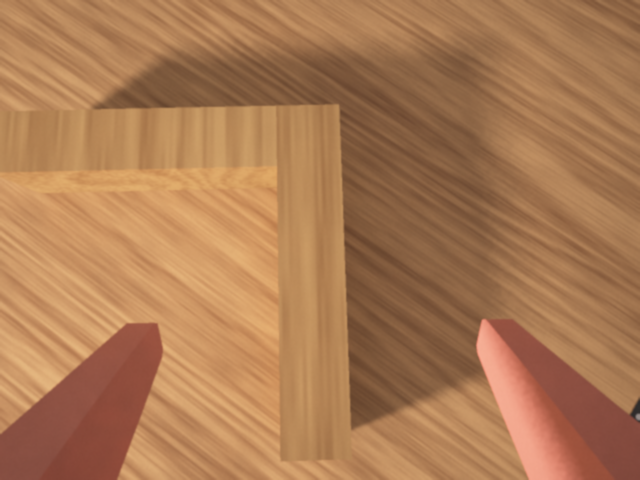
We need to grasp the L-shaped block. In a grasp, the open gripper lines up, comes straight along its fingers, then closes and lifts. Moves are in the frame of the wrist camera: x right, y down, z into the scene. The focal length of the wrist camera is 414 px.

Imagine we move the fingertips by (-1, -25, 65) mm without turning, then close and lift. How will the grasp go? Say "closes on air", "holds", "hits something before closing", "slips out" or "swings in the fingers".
closes on air

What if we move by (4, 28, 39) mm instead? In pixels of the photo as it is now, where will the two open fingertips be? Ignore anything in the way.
(217, 391) and (447, 388)

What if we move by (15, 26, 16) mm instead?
(234, 416) and (509, 412)

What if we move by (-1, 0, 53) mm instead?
(212, 302) and (421, 300)

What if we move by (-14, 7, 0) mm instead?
(102, 363) and (421, 360)
